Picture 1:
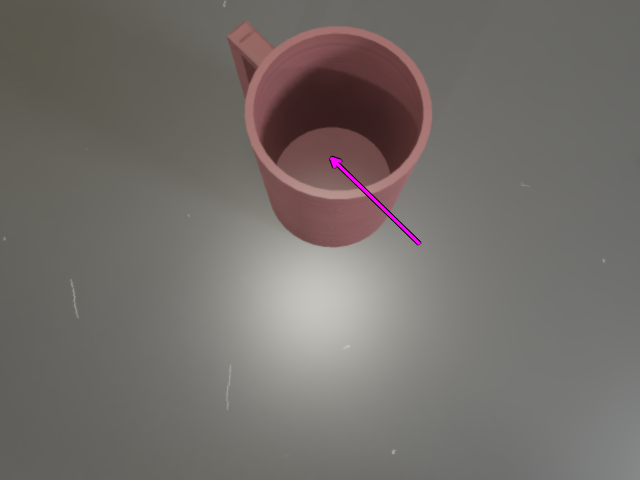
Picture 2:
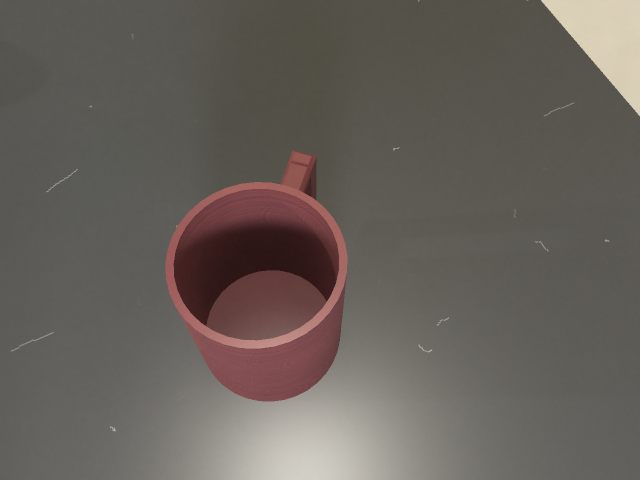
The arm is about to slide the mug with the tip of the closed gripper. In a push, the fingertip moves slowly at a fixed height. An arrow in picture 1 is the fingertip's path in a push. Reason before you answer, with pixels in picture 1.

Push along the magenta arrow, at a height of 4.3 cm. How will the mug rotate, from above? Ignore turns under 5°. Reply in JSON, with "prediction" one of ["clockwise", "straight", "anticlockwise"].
Center of mass: [325, 150]
Path: [418, 243] to [331, 158]
Looking along the push, its line passes 0.1 cm left of the center of mass.
That leaves almost no lever to turn it.
Answer: {"prediction": "straight"}
